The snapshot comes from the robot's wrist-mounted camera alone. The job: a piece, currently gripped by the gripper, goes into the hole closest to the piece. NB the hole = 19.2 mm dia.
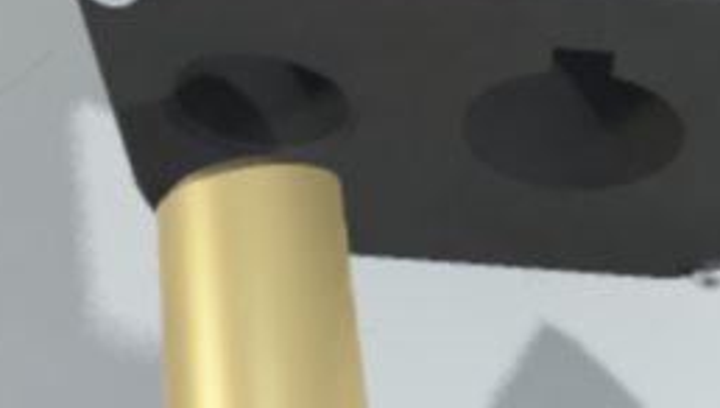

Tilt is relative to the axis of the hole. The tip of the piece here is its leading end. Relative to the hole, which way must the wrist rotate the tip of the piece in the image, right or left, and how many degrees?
Right, 18 degrees

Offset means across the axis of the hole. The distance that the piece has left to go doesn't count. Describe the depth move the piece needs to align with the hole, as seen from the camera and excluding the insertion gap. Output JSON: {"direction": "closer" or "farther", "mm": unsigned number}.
{"direction": "farther", "mm": 1}

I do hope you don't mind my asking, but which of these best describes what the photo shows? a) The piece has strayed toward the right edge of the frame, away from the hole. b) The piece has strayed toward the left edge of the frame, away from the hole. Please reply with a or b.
a

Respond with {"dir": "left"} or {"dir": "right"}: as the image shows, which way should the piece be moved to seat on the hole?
{"dir": "left"}

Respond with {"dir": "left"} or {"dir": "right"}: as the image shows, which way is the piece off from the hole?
{"dir": "right"}

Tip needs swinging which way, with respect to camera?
Away from the camera.

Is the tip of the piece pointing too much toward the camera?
Yes
